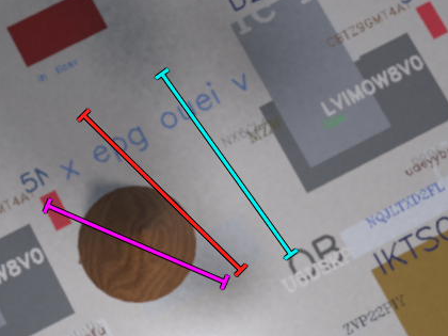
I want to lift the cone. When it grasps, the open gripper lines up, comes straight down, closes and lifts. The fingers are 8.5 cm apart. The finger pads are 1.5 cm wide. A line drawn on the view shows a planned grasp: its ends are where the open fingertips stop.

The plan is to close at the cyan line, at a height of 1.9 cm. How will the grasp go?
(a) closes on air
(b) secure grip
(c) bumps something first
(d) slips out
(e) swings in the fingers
a
